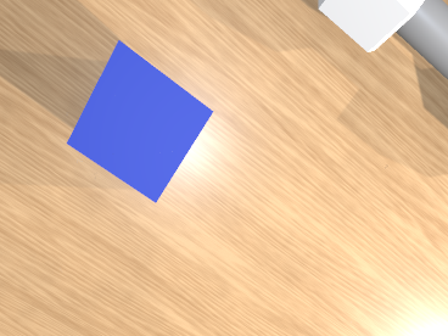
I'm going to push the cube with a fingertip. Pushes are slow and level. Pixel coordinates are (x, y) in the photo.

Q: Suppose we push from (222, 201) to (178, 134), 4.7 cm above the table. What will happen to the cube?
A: It slides, and turns counterclockwise by about 20° (seen from above).
